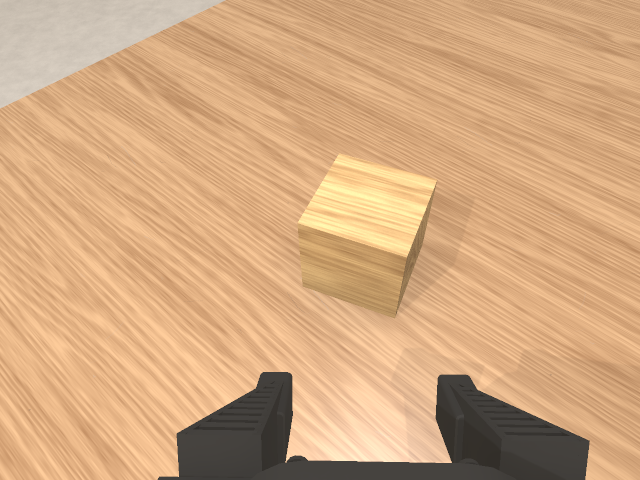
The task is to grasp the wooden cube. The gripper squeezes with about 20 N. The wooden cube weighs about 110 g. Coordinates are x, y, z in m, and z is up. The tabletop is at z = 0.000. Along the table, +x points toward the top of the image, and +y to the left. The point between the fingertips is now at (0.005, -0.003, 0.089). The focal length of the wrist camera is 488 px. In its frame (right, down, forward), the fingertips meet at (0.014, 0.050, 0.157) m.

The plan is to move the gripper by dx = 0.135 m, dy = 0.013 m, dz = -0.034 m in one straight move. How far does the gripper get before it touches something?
About 0.107 m

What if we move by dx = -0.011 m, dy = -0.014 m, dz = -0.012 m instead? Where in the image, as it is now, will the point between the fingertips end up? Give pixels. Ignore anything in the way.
(406, 442)

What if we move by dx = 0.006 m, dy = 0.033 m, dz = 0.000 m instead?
(264, 380)

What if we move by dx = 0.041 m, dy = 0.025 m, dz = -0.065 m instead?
(299, 365)

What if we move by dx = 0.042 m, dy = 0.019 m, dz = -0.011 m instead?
(309, 303)
